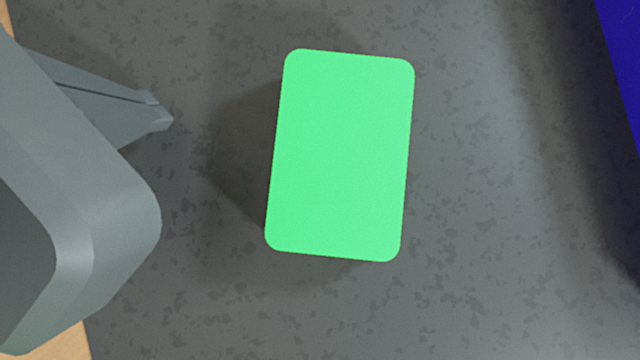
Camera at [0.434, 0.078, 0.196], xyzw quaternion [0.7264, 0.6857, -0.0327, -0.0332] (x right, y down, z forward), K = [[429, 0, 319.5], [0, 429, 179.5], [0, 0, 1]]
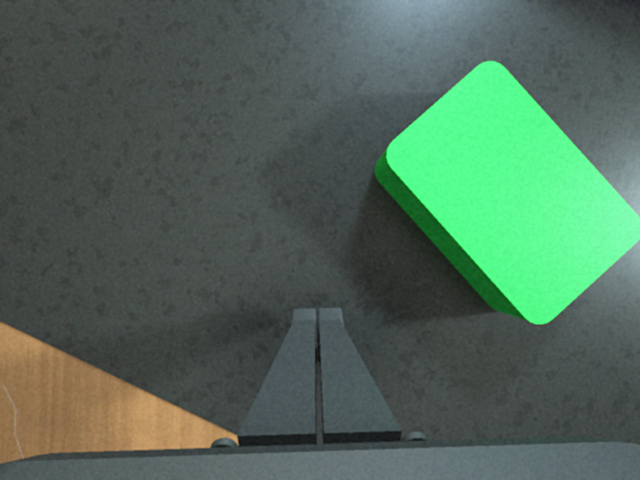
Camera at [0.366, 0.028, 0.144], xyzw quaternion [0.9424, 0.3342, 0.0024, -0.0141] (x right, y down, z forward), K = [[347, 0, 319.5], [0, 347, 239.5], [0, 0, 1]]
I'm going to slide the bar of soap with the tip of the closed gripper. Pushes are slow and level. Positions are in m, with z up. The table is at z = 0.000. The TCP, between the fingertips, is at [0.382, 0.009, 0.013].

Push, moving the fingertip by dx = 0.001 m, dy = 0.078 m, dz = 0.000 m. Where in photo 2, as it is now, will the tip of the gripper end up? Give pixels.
[447, 158]

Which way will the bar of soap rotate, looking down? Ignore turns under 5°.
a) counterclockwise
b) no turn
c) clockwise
c
